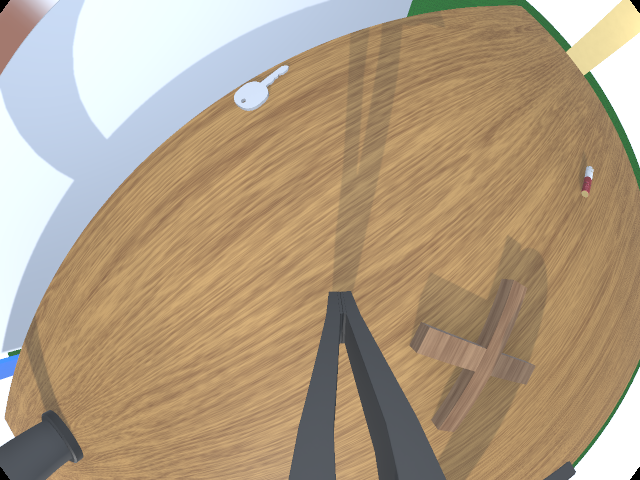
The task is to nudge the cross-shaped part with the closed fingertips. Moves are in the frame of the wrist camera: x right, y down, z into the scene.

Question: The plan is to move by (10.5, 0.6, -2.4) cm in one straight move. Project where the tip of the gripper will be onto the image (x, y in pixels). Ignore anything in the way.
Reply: (512, 312)

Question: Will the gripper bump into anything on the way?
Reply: No
